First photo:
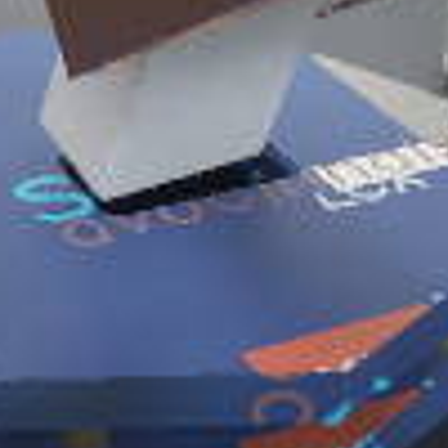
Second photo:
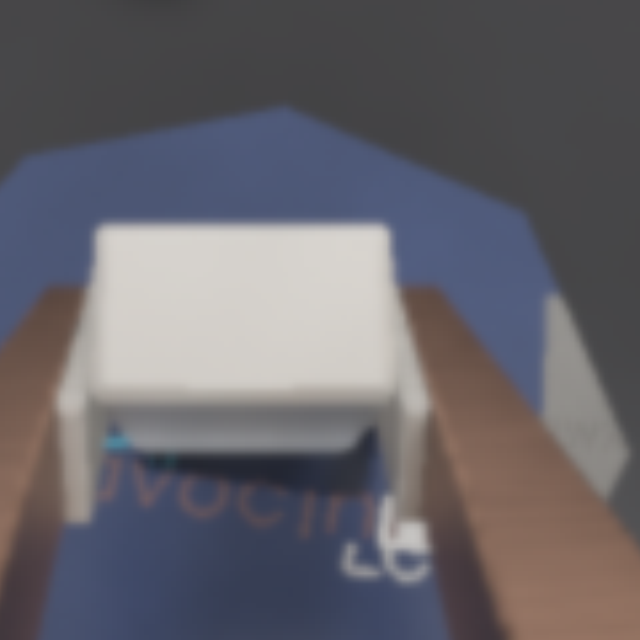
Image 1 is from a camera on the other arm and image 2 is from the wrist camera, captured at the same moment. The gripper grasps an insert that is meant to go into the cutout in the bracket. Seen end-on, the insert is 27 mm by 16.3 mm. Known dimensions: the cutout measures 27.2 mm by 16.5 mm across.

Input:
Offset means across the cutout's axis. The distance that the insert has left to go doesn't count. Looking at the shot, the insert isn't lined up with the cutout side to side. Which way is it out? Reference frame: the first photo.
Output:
Left
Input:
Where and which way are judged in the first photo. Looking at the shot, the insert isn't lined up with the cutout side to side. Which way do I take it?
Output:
Right
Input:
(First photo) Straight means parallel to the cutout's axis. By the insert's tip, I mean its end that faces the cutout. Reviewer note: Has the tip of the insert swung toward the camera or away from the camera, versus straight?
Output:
The tip has swung 15° away from the camera.
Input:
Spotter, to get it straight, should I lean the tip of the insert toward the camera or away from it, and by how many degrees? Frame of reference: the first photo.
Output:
Toward the camera, 15°
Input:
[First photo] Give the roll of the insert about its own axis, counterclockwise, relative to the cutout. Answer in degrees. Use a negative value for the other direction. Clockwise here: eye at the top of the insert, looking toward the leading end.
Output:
10
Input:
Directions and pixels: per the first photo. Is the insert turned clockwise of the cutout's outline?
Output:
No.
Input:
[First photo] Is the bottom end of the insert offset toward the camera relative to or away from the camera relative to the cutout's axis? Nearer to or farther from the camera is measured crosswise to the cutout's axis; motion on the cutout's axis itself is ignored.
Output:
away
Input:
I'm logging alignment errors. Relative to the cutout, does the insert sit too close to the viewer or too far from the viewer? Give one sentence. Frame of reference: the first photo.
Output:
It sits too far from the viewer.
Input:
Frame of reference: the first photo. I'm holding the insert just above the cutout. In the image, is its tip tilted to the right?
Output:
No
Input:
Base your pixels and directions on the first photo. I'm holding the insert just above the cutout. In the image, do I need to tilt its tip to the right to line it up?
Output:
Yes
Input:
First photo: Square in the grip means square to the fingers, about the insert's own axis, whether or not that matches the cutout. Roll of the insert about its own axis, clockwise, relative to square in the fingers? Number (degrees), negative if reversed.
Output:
0
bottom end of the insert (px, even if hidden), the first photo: (150,141)
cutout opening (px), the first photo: (177,165)
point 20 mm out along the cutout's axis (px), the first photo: (181,28)
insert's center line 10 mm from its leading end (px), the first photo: (169,86)
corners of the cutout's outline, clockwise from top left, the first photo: (60,158), (236,120), (296,171), (112,214)
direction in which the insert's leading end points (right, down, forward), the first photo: [-0.25, 0.73, 0.64]
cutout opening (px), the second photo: (262,418)
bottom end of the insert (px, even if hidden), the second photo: (242,385)
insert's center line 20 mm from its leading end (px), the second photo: (242,357)
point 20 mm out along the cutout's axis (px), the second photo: (258,337)
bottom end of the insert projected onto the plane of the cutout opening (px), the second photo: (243,396)
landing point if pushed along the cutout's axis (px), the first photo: (149,160)
